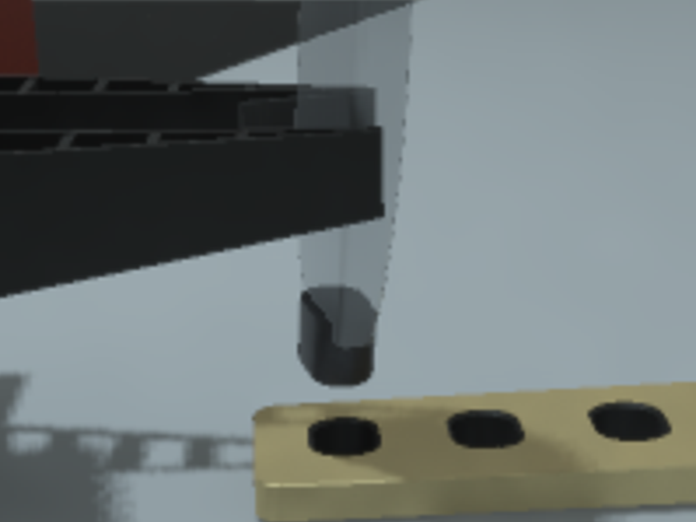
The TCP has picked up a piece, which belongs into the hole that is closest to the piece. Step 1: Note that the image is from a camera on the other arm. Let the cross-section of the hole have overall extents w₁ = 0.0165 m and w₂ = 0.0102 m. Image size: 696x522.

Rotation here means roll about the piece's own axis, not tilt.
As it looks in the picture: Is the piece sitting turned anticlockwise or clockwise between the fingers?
anticlockwise
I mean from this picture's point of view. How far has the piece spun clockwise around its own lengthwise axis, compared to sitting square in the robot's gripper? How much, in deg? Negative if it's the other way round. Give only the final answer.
-17.2
